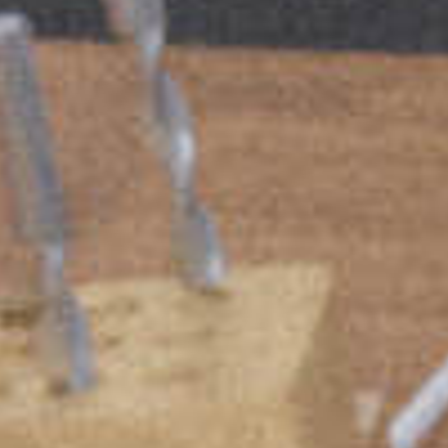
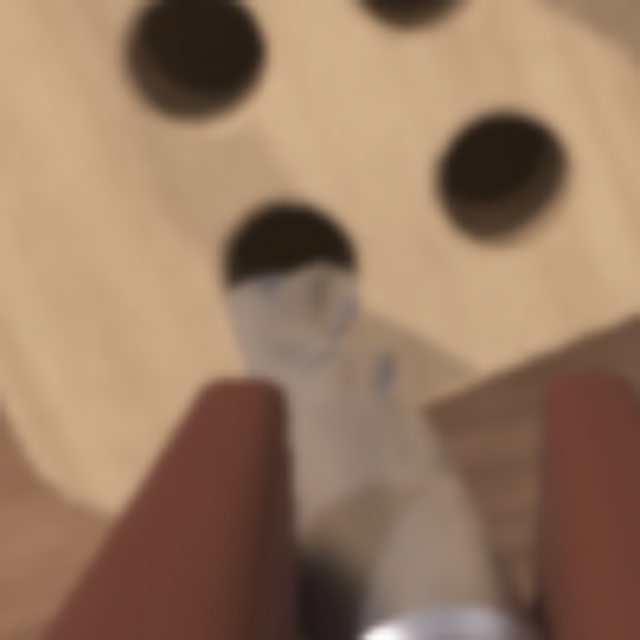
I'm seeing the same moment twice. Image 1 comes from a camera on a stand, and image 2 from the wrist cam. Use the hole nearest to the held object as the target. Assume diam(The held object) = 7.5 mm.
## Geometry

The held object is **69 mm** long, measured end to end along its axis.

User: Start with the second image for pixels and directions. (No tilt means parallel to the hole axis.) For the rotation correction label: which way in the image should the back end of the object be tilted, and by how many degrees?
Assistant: Left, 3.7°

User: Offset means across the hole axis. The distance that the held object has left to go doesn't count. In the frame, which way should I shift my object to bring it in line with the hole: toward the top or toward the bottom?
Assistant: top
